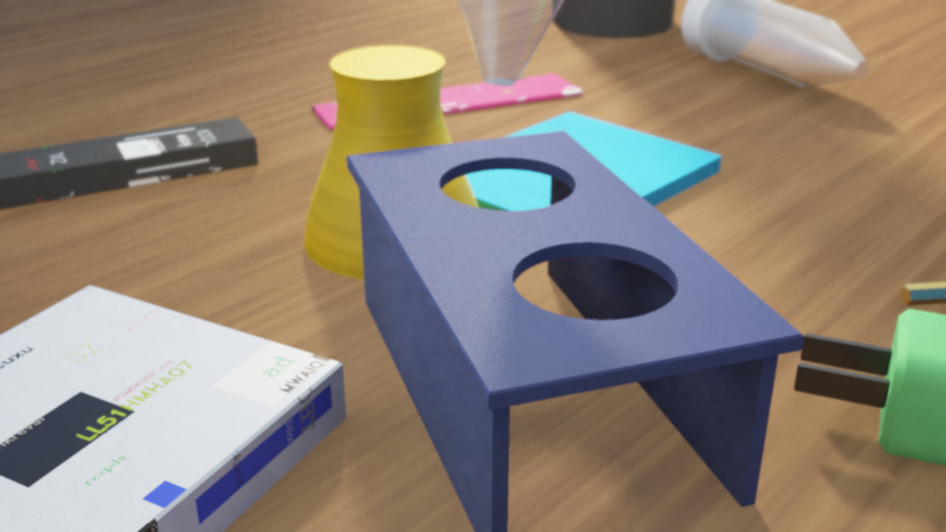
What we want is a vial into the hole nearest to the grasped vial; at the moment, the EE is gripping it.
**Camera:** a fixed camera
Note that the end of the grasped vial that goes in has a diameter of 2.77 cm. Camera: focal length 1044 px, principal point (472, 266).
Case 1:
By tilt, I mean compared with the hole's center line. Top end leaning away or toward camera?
away
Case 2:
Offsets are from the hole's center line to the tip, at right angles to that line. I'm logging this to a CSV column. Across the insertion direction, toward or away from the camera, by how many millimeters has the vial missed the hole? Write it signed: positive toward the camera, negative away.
4.9
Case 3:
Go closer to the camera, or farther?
Farther.
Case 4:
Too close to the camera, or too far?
Too close.
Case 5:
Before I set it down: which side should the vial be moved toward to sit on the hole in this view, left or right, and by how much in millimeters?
Right, 2.2 millimeters
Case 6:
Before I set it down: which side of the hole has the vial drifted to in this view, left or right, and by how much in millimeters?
Left, 2.2 millimeters
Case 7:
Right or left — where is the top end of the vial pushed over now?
It is pushed over to the right.
